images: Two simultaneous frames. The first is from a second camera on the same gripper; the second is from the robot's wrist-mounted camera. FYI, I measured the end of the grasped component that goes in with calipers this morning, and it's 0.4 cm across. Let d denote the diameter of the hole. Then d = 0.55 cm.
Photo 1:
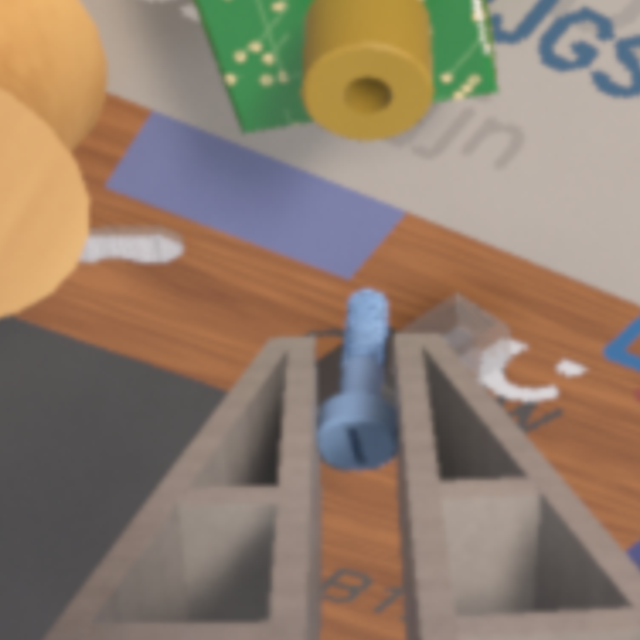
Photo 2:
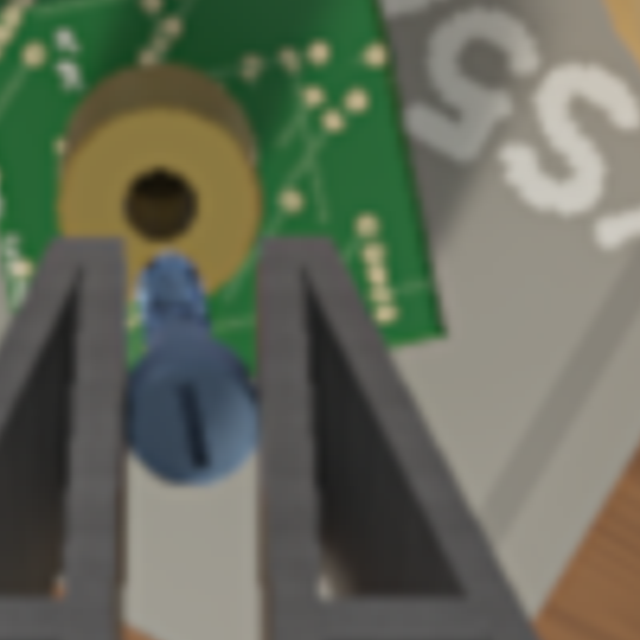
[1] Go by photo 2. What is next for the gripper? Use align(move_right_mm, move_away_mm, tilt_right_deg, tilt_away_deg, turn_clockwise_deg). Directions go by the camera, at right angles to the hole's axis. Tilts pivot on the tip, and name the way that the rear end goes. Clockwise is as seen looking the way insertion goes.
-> align(-0.3, 3.1, -3, -6, 0)
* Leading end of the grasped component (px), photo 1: [367, 303]
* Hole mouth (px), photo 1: [367, 95]
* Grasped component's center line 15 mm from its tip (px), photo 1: [359, 415]
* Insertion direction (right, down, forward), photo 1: [0.01, -0.73, 0.69]
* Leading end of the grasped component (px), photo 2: [169, 282]
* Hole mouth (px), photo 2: [160, 205]
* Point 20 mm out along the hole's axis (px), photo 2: [164, 295]
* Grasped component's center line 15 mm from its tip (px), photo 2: [188, 394]
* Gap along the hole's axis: 27 mm
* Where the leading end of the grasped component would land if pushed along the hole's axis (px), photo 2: [162, 161]
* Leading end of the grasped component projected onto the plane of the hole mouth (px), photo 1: [366, 116]

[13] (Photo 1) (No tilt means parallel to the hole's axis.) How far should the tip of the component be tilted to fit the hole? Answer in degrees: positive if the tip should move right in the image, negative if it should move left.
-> -3°
